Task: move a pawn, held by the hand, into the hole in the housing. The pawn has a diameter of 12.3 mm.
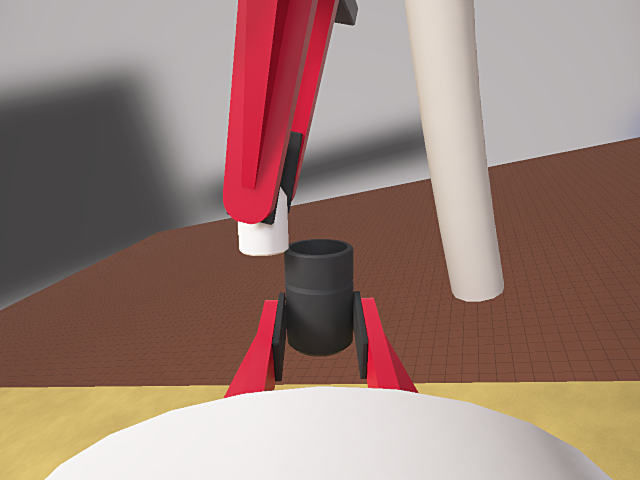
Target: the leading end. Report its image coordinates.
(264, 249)
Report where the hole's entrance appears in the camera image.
(318, 246)
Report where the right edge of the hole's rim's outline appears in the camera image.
(347, 245)
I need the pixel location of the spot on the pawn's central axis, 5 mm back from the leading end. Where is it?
(263, 230)
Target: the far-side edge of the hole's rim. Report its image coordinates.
(316, 239)
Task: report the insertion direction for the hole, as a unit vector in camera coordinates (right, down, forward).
[0.01, 0.97, 0.23]
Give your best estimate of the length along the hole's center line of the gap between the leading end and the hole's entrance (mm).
0.9 mm
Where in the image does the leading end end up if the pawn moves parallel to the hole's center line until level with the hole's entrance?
(264, 253)
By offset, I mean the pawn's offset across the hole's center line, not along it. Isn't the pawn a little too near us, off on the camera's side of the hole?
Yes
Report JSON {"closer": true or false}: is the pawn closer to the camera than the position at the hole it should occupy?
{"closer": true}
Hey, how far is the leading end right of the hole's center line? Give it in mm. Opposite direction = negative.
-14.0
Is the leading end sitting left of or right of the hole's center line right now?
Left
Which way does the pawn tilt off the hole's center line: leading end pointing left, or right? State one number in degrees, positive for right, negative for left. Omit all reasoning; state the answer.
0
